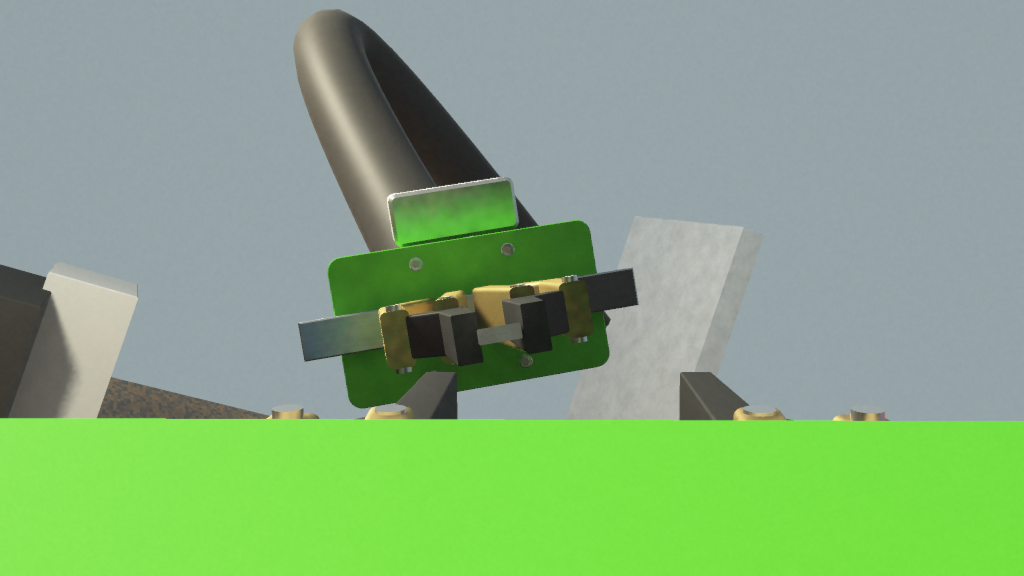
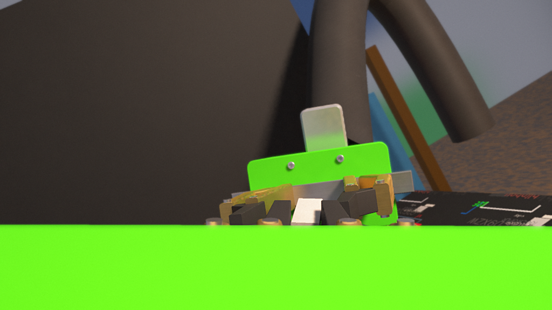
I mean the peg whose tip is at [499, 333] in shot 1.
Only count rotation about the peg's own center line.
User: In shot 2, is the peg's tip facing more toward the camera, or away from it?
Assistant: away
